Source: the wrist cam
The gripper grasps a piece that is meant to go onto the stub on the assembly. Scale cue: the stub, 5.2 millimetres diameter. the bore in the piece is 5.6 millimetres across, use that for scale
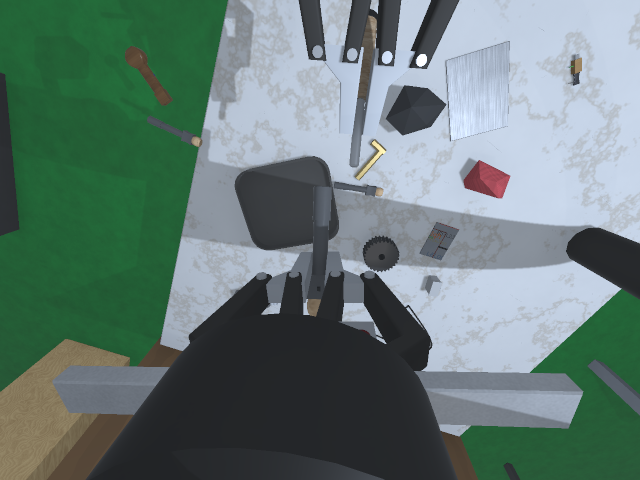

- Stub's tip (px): [353, 166]
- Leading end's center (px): [322, 187]
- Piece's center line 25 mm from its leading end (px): [321, 232]
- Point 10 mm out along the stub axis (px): [352, 185]
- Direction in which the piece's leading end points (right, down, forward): [0.04, -0.99, -0.11]
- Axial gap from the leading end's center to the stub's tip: 12 mm
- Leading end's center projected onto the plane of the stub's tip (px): [324, 164]
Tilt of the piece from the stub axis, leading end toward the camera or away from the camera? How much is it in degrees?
1 degree toward
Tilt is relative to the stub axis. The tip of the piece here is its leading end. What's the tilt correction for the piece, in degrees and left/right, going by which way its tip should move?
2° right
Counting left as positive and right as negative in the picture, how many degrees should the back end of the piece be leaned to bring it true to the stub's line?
2°
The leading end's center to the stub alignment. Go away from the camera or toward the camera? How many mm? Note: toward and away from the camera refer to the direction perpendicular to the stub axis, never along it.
Hard to tell from this view: somewhere between 9 mm toward and 2 mm away. I'd look again from closer, or from another side.
